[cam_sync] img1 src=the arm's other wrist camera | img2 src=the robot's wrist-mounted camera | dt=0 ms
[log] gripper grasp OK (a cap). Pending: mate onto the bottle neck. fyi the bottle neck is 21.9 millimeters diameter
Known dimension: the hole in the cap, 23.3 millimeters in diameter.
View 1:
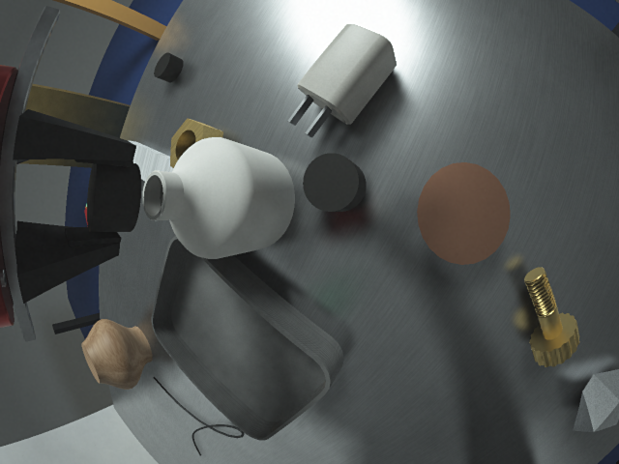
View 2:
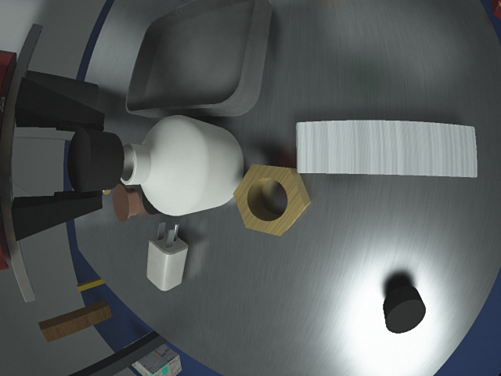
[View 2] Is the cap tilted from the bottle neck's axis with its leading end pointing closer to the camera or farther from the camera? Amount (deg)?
9 deg farther
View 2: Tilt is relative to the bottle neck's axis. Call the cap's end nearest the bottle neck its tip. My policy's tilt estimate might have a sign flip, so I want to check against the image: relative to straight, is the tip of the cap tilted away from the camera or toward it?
The tip is tilted away from the camera.
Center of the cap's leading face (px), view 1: x=131, y=197
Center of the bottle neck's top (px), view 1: x=152, y=195
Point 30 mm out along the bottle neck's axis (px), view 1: x=89, y=193
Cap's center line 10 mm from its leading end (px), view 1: x=109, y=195
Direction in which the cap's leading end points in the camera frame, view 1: [0.57, 0.02, 0.82]
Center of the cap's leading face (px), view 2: x=108, y=161
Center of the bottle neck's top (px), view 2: x=125, y=164
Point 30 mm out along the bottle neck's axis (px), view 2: x=72, y=163
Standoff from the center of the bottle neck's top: 10.5 mm
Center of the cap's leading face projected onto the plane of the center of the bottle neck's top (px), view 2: x=126, y=161
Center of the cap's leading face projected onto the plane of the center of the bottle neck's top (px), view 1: x=152, y=198
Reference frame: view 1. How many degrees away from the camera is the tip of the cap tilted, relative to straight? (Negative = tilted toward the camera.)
-9°
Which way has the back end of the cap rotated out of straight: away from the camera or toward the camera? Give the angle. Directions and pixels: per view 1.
Away from the camera, 9°
